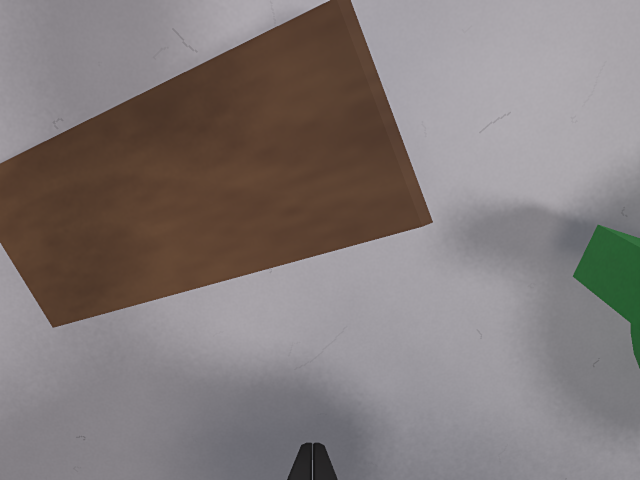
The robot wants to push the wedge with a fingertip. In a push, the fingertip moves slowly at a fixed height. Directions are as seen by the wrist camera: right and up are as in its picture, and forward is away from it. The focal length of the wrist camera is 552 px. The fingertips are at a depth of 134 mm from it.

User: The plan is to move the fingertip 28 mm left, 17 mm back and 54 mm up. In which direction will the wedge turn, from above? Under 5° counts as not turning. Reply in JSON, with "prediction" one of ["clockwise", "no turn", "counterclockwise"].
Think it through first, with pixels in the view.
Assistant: The push goes from [312, 448] to [178, 224].
In the view, it goes mostly up.
The center of mass is at [230, 168]. Projected to the push's height, it's at [227, 171].
The push's line passes left of the center of mass.
Pushing up, left of the center of mass, turns it clockwise.
Answer: {"prediction": "clockwise"}
